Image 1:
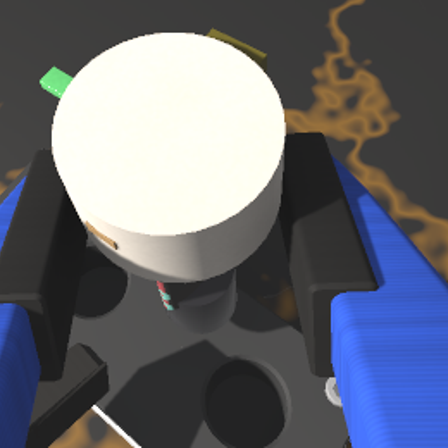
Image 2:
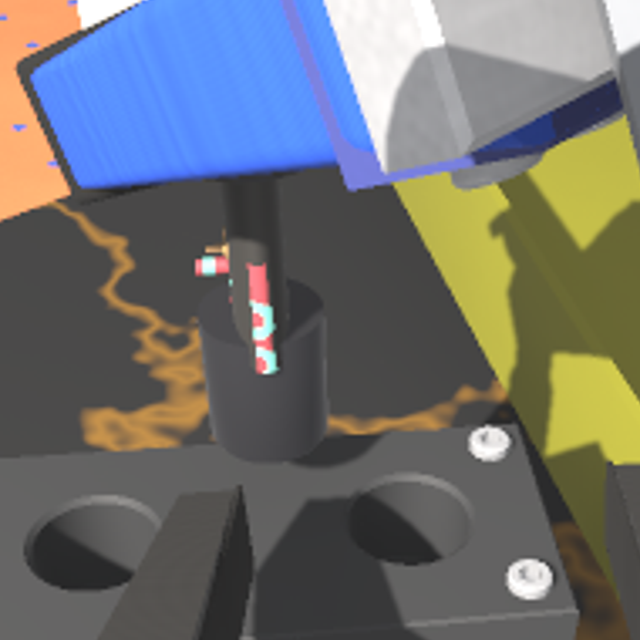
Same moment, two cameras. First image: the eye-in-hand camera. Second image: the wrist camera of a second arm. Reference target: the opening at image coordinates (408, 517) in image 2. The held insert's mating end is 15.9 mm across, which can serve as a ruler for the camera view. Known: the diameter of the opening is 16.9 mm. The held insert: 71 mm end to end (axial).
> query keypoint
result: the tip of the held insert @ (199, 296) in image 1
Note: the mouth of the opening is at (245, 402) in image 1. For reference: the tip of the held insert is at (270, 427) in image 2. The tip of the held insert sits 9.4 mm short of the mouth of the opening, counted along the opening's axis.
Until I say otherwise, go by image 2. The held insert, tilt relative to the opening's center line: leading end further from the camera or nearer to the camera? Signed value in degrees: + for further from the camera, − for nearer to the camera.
0
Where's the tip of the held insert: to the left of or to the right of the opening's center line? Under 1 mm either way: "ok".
Left
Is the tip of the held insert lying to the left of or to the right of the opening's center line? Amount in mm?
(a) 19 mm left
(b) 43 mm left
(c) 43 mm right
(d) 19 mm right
a
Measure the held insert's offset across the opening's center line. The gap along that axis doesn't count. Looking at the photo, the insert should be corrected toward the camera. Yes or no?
Yes
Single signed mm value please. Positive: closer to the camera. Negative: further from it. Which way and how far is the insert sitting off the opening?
-8
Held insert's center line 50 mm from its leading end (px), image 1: (178, 192)
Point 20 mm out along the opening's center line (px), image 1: (245, 381)
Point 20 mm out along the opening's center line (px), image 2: (414, 401)
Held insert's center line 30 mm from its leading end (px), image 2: (253, 229)
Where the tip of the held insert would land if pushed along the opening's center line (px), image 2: (273, 479)
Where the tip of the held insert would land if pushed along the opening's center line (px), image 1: (201, 309)
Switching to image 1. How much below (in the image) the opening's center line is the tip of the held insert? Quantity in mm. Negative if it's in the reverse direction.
-19
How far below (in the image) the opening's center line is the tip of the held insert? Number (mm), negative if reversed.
-19
